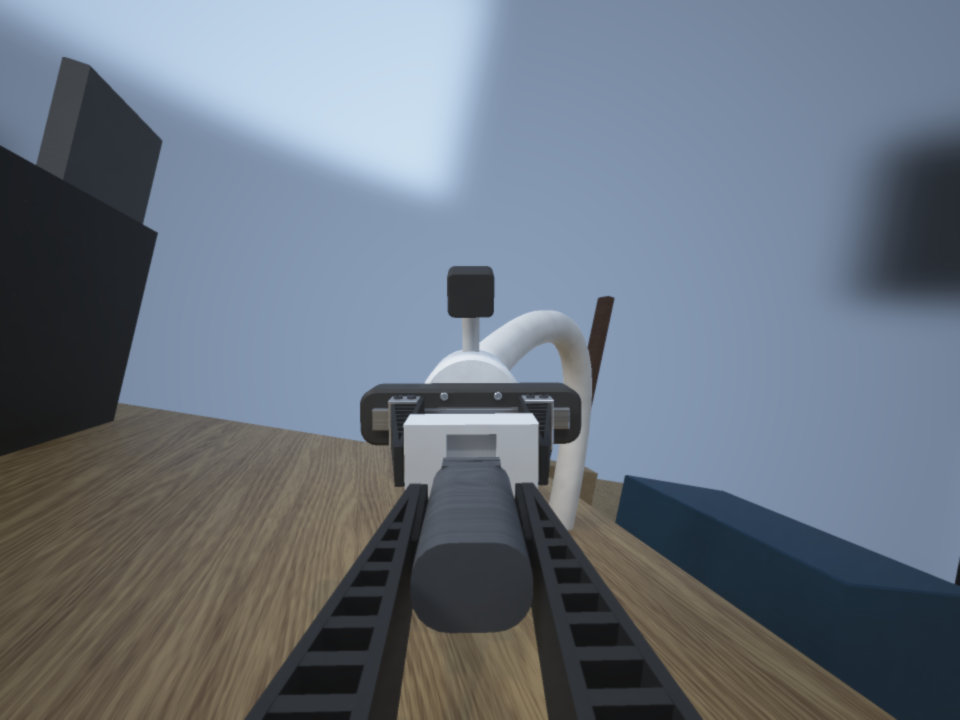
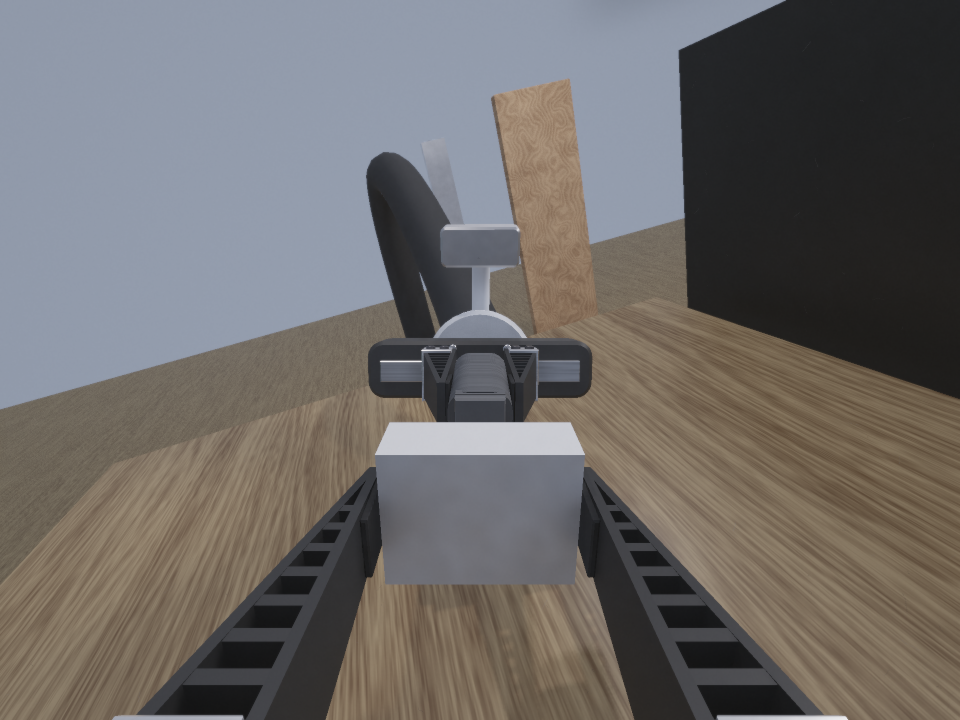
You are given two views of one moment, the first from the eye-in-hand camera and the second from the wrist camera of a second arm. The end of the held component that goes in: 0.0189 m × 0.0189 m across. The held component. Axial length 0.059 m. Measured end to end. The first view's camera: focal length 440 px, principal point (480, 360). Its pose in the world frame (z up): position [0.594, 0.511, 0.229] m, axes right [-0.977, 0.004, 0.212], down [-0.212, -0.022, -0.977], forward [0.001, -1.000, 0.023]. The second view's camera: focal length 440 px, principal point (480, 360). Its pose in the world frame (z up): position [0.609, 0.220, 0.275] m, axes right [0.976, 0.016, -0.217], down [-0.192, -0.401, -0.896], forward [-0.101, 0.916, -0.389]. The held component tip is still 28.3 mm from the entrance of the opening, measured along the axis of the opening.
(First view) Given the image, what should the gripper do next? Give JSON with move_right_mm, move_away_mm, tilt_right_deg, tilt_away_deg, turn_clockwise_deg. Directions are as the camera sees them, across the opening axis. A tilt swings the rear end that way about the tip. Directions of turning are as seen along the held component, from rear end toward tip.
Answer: {"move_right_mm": 0.0, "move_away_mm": 0.5, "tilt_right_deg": 0, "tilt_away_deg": 0, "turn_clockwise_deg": 0}

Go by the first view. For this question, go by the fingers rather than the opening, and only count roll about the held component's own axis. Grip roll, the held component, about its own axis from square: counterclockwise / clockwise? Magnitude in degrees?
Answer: 0°
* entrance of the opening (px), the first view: (471, 459)
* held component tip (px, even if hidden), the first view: (471, 483)
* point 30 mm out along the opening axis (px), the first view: (471, 486)
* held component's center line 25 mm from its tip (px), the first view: (471, 515)
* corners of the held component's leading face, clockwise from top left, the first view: (444, 458), (497, 457), (497, 508), (445, 509)
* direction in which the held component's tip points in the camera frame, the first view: [-0.02, -0.09, 1.00]
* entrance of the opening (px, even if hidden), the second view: (480, 464)
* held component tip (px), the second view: (480, 423)
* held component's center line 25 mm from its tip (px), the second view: (480, 397)
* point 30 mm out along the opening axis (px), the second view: (480, 422)
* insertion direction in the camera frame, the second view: [0.00, 0.30, -0.95]
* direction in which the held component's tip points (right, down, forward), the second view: [0.00, 0.30, -0.95]
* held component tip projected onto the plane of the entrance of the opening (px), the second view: (480, 462)
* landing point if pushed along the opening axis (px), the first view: (471, 457)

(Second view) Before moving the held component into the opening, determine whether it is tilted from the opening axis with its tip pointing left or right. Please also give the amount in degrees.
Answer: 0°
